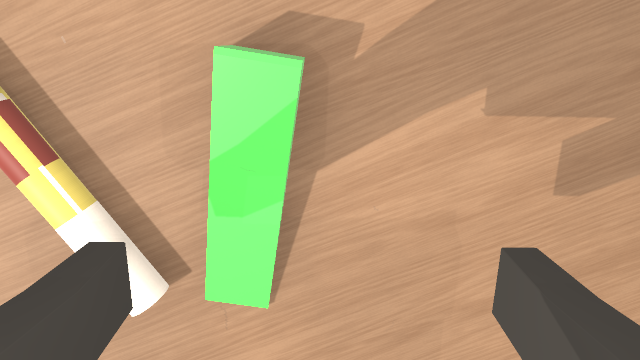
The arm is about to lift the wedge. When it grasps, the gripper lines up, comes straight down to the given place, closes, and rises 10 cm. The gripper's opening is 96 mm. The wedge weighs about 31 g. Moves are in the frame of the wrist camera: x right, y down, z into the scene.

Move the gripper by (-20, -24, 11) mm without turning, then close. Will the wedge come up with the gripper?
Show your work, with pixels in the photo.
Open fingertips: (75, 184) and (412, 189)
Their height above the table: 32 mm
Way in: clear.
Between the pads: nothing. They close 11 mm short of it.
Answer: No.
